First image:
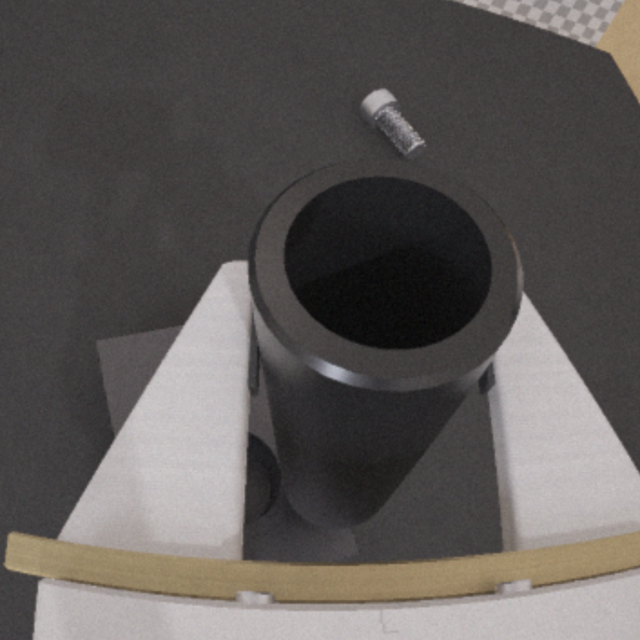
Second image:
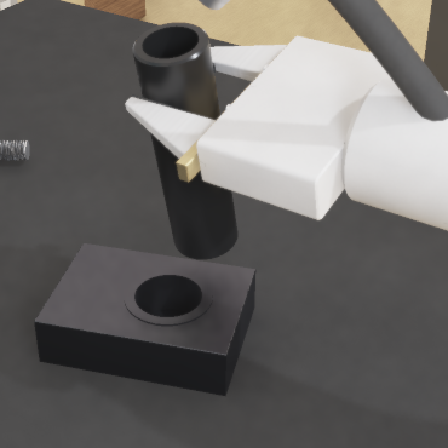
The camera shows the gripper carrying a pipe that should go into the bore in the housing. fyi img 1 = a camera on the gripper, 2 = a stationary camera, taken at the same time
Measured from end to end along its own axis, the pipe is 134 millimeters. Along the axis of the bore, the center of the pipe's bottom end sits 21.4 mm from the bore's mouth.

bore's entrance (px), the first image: (229, 476)
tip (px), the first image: (337, 476)
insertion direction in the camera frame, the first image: [-0.22, 0.56, 0.80]
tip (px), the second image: (205, 236)
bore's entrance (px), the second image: (168, 295)
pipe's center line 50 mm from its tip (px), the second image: (194, 171)
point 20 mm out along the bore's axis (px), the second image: (167, 267)
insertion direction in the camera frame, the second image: [0.02, 0.84, 0.53]
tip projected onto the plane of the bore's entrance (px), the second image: (206, 265)
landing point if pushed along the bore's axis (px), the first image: (322, 487)

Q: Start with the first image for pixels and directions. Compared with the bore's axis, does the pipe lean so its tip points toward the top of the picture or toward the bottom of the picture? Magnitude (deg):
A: down, 1°

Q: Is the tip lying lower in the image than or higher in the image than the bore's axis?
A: lower

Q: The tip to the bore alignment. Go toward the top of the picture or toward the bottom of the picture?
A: up

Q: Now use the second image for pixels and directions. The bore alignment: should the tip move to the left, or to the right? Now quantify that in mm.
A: left, 22 mm

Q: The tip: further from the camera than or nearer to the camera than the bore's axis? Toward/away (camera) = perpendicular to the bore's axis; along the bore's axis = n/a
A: further

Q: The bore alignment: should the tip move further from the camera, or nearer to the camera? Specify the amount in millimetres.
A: nearer, 28 mm
